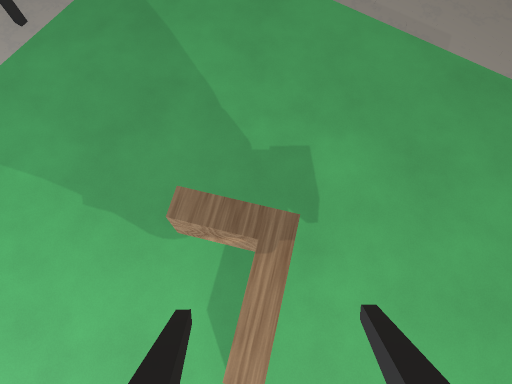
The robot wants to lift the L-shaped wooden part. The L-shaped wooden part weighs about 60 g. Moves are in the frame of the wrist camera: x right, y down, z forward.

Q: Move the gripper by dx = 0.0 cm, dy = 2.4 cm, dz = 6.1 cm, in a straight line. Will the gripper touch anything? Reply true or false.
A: true

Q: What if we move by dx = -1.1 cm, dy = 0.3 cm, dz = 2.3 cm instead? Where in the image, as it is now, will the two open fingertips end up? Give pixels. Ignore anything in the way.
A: [178, 307] and [326, 303]

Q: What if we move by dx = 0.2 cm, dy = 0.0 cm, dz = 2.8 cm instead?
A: [204, 297] and [349, 293]

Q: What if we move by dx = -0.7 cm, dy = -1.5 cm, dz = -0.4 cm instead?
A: [174, 284] and [347, 280]
